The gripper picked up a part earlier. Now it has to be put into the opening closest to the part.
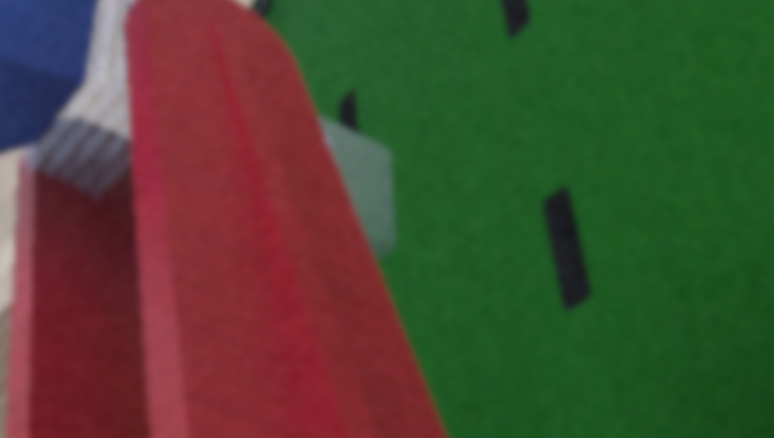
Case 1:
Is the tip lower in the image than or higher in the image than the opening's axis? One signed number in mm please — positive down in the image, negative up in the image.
5

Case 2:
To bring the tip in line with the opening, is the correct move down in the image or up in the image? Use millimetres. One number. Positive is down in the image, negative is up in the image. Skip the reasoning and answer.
-5

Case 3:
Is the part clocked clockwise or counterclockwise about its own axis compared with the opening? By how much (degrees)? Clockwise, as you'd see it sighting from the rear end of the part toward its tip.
clockwise, 1°

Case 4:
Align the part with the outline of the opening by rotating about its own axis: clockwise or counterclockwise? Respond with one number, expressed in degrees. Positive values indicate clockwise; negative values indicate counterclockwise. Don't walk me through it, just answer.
-1

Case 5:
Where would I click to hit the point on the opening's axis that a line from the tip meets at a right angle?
(402, 167)

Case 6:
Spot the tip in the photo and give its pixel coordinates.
(386, 203)

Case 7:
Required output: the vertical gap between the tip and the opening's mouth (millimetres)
25 mm

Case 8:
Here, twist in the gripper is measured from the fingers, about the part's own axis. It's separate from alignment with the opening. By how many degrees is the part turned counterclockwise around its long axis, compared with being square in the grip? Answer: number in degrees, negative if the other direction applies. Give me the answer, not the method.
-11

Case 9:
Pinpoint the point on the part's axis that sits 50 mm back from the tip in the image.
(15, 32)

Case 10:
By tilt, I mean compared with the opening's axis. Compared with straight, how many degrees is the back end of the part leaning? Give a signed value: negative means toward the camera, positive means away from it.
+3°

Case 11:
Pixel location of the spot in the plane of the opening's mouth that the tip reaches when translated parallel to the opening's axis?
(549, 280)

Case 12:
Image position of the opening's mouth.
(565, 246)
